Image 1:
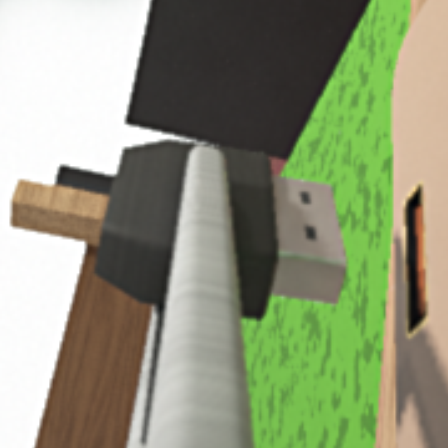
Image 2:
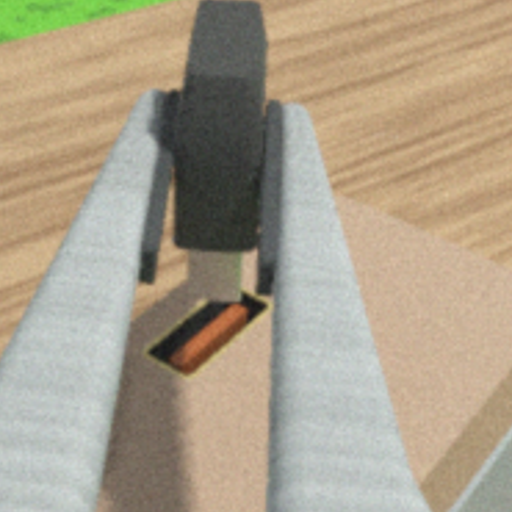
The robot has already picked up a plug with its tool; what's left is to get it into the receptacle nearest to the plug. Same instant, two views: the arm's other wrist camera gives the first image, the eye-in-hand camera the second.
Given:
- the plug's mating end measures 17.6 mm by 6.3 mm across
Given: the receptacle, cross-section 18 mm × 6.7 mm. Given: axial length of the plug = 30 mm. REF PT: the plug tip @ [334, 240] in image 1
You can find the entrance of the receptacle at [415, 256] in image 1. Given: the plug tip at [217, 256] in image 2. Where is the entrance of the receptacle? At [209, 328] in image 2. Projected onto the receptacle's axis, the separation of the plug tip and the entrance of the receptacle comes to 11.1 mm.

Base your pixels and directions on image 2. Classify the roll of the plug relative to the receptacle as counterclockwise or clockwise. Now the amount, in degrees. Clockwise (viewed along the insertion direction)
32 deg counterclockwise
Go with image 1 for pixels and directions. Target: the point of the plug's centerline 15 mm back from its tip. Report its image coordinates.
[221, 223]
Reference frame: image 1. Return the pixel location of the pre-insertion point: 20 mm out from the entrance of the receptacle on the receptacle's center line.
[268, 225]
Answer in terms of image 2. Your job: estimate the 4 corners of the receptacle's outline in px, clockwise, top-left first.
[144, 353], [229, 283], [271, 305], [188, 378]
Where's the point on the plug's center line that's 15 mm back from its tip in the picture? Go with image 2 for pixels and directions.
[221, 149]
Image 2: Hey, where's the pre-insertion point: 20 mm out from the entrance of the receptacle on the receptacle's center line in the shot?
[224, 193]
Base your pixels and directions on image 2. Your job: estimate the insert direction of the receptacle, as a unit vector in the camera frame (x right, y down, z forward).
[-0.09, 0.89, 0.44]
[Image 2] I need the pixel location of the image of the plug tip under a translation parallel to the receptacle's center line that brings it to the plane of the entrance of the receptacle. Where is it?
[209, 329]
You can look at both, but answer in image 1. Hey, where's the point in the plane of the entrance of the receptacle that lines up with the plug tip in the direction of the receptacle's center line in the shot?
[415, 257]
